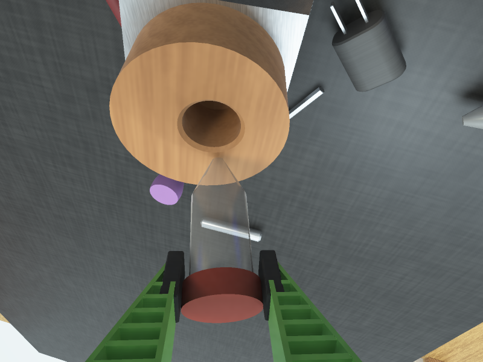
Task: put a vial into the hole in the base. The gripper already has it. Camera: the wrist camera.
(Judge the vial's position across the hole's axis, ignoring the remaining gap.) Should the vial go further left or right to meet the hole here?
left
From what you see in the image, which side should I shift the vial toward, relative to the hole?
The left
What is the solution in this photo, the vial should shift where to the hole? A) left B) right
A
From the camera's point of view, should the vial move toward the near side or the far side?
Toward the near side.
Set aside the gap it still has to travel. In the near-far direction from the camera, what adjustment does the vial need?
Move it nearer the camera.
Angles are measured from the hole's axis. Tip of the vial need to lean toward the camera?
No
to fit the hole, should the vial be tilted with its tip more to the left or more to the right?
right
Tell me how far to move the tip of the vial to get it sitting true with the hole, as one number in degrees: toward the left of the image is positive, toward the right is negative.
-6°
